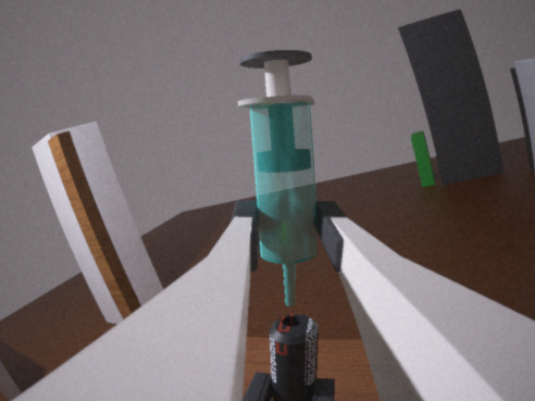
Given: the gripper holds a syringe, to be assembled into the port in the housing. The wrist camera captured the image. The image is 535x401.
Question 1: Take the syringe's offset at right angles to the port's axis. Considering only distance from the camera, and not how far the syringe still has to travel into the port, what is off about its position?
It is too far from the camera
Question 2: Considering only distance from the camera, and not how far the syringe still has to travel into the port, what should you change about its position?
Move it closer to the camera
